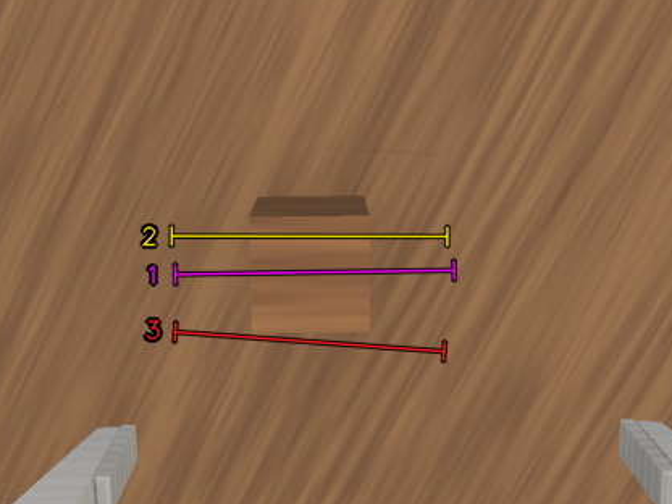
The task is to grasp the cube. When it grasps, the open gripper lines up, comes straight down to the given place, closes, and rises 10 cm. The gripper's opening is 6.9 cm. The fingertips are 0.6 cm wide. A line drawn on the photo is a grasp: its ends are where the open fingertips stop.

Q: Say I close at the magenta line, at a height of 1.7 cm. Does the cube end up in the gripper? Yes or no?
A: Yes
